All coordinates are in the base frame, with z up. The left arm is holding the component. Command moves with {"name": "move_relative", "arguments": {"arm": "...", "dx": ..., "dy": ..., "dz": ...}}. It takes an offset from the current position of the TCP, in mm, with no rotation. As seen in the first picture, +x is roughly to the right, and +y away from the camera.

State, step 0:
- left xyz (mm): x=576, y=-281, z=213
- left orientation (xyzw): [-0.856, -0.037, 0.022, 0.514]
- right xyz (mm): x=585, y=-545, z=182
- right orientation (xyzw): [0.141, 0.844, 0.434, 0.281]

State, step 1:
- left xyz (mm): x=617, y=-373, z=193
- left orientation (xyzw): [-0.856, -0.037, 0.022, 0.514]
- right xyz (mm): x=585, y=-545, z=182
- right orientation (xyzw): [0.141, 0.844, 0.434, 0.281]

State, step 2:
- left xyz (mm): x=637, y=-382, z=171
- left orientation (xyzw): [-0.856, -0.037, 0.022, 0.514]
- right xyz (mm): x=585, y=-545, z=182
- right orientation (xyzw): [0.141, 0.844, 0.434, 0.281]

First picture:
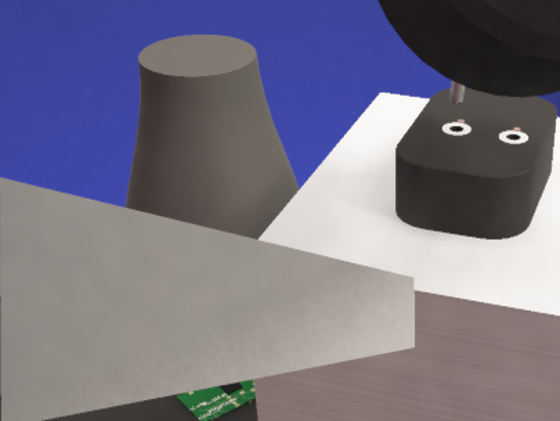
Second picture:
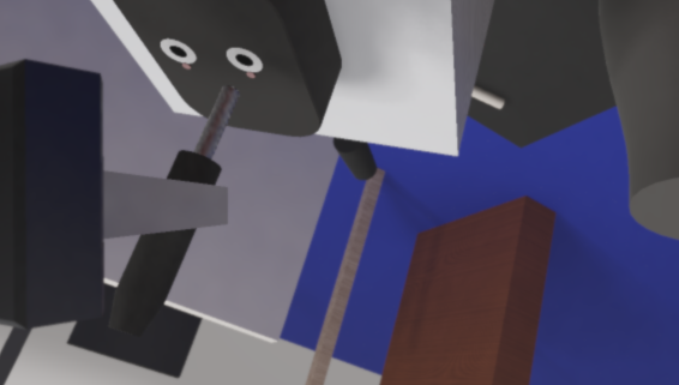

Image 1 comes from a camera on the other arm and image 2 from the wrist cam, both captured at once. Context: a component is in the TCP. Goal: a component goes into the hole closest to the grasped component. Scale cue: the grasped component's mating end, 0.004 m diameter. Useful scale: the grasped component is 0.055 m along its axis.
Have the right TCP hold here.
{"name": "move_relative", "arguments": {"arm": "right", "dx": 0, "dy": 0, "dz": 0}}
